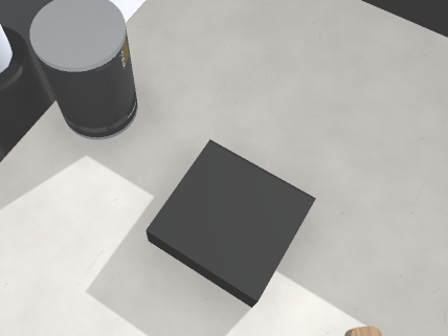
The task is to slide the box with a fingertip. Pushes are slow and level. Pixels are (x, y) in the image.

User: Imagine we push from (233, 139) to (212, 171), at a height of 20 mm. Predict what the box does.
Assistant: It slides, and turns counterclockwise by about 15° (seen from above).

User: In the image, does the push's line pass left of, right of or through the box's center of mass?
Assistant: Left of it

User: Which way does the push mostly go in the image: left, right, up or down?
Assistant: down
